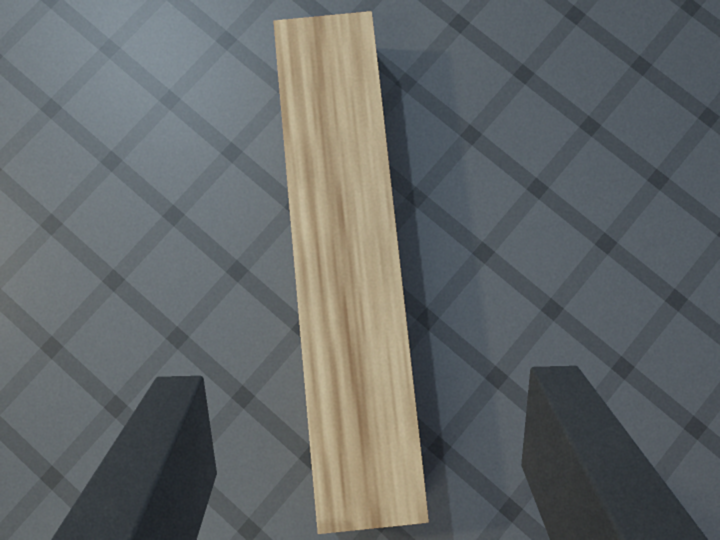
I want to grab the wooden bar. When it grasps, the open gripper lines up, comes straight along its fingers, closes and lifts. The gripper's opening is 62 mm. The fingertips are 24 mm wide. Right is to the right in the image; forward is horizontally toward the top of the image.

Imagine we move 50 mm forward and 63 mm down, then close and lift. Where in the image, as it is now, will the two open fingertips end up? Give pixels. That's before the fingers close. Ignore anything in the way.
(266, 239) and (465, 234)

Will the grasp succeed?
Yes.

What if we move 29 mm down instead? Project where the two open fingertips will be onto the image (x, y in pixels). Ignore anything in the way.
(240, 413) and (493, 406)

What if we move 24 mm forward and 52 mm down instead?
(257, 319) and (472, 314)

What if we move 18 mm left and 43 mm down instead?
(181, 408) and (413, 402)
